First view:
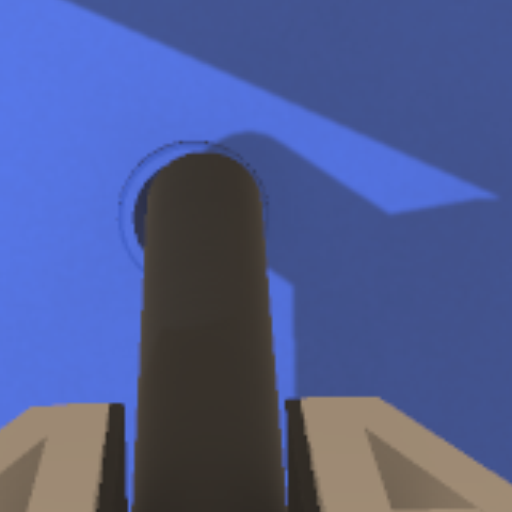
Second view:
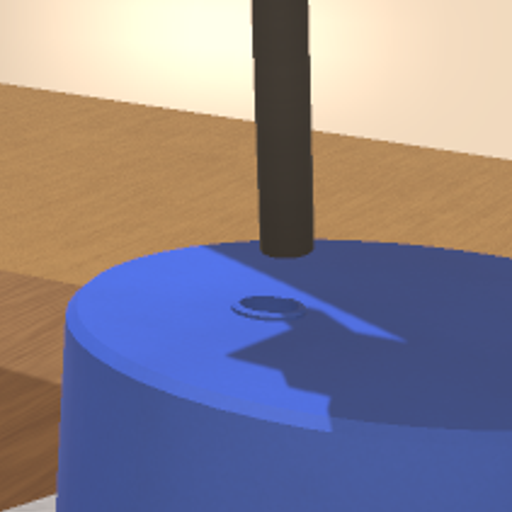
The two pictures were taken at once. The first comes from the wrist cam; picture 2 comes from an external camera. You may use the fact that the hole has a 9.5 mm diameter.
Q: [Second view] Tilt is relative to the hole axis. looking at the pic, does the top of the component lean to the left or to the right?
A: left

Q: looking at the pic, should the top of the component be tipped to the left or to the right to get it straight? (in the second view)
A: right

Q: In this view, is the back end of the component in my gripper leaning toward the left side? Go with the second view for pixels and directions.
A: Yes

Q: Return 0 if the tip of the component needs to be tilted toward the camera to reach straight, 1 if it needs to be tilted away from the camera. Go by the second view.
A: 0

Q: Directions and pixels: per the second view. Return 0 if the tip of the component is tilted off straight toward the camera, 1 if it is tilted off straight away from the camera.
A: 1

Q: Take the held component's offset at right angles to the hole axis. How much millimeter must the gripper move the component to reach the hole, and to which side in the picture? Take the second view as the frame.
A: 2 mm to the left

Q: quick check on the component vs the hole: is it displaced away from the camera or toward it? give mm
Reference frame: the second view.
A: away from the camera, 2 mm

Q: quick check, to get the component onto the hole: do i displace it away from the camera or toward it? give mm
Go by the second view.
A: toward the camera, 2 mm

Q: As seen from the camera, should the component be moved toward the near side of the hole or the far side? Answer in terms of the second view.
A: near
